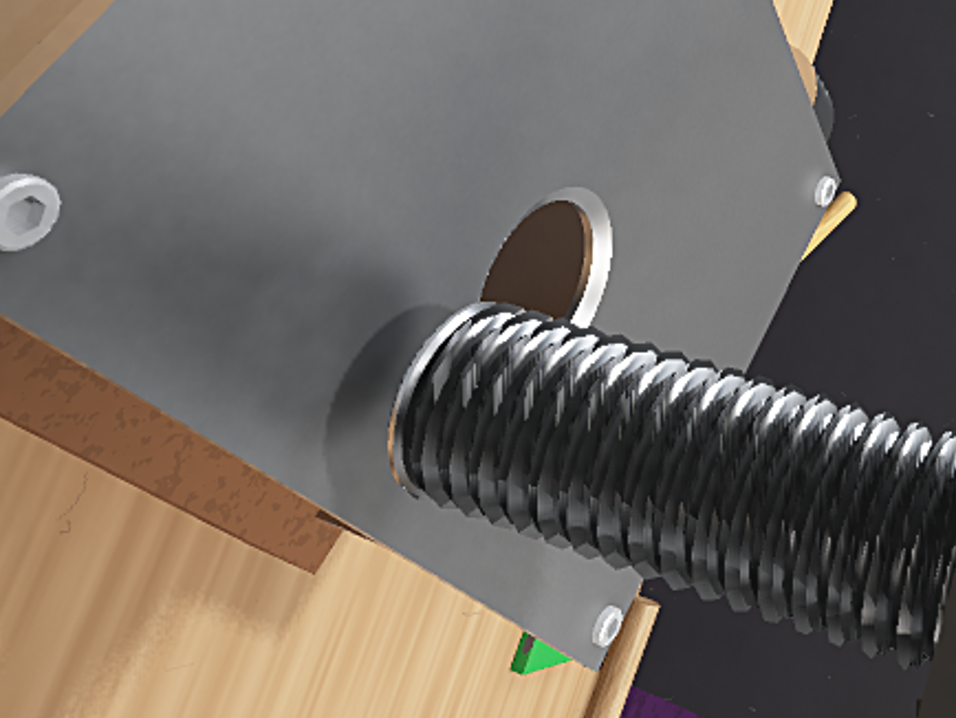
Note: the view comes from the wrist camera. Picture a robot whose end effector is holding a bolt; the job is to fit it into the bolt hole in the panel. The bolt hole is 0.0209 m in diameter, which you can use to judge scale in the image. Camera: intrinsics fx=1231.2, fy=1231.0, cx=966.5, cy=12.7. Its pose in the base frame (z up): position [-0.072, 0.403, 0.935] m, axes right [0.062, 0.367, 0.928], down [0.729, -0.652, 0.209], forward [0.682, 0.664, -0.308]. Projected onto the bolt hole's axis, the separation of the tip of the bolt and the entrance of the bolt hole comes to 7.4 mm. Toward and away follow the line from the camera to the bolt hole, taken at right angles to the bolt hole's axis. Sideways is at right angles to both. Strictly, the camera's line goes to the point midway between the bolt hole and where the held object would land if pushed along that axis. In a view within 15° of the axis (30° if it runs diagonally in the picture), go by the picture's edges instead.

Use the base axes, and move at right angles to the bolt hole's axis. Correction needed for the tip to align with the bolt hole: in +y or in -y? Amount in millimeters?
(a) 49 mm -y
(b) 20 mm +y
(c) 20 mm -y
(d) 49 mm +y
b
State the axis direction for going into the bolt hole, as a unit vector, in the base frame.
[0.00, 0.00, -1.00]
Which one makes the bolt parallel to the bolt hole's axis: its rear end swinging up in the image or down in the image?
down
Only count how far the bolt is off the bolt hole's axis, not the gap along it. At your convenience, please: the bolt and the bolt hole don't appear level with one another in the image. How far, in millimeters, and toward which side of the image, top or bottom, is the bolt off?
Toward the bottom, 14 mm
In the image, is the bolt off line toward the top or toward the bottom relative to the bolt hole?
Toward the bottom
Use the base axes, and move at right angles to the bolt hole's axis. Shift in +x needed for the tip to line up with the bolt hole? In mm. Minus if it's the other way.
12
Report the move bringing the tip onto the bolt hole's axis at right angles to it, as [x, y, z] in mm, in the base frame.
[12.5, 19.9, 0.0]
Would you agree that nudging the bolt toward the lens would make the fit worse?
Yes
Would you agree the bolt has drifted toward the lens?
Yes
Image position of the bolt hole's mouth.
(547, 288)
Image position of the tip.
(455, 395)
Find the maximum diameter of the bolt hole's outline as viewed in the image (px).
183 px
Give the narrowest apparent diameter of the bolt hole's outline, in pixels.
95 px
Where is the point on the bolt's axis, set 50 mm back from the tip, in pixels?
(919, 542)
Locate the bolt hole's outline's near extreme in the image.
(501, 267)
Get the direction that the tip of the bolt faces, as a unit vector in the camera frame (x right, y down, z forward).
[-0.94, -0.17, 0.28]
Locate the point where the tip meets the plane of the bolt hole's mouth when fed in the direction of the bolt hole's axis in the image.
(397, 373)
